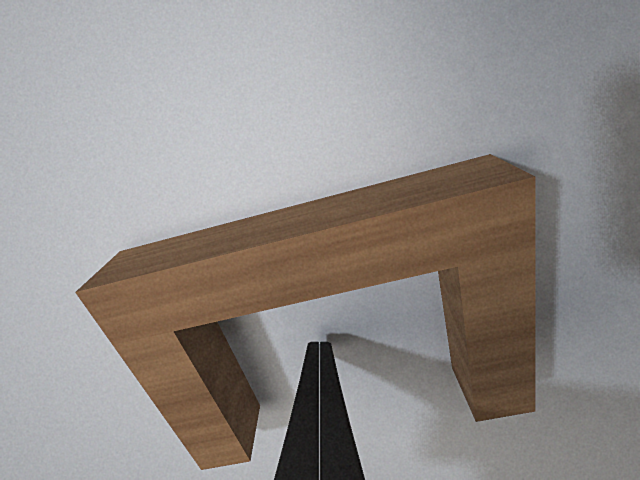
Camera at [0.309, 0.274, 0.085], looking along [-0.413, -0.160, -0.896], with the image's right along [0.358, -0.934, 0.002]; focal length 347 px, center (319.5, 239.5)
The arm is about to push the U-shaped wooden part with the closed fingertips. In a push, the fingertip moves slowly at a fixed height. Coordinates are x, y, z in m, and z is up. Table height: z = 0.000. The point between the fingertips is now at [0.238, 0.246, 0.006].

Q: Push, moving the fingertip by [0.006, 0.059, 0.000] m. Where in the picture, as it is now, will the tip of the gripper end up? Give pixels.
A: [122, 275]

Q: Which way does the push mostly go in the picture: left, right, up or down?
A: left

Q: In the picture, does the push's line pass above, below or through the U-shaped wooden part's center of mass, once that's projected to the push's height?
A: Below it

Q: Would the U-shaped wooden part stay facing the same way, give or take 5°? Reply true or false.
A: false
